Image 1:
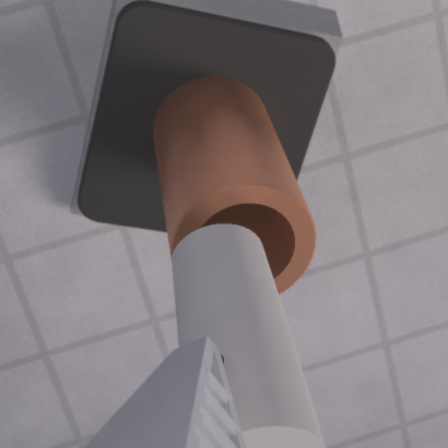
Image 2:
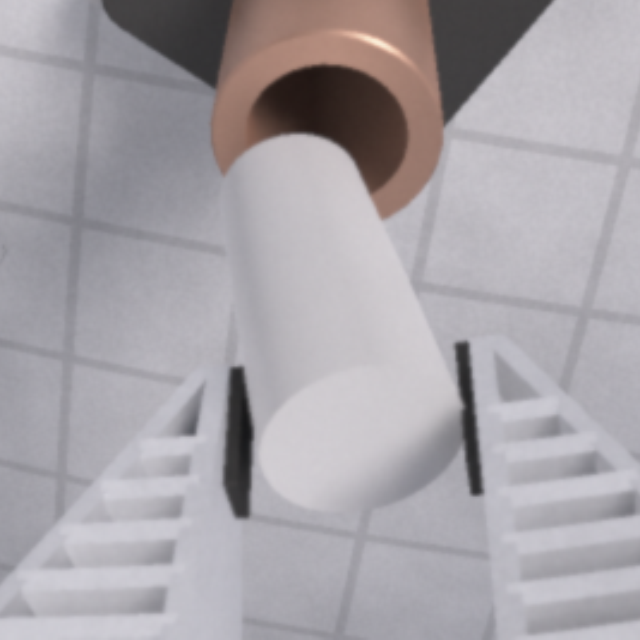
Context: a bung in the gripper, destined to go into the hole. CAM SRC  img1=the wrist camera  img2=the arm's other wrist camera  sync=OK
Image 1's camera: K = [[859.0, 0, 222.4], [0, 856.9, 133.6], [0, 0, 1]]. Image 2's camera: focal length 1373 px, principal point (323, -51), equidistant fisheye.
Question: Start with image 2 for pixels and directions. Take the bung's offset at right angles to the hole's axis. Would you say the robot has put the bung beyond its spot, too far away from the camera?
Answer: Yes
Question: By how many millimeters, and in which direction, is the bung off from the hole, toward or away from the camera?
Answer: 4.6 mm away from the camera
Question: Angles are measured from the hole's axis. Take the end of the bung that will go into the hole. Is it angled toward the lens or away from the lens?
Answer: Toward the lens
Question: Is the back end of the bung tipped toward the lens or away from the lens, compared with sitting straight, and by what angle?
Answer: Away from the lens, 3°
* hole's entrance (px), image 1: (244, 247)
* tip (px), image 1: (217, 257)
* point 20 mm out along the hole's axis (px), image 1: (264, 319)
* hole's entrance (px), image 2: (326, 136)
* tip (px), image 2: (290, 194)
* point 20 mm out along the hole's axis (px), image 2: (323, 236)
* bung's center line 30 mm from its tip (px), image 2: (344, 377)
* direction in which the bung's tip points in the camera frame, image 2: [-0.19, -0.42, 0.89]
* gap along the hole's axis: 0.53 cm
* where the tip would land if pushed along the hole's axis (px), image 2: (292, 170)
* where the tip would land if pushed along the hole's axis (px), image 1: (213, 240)
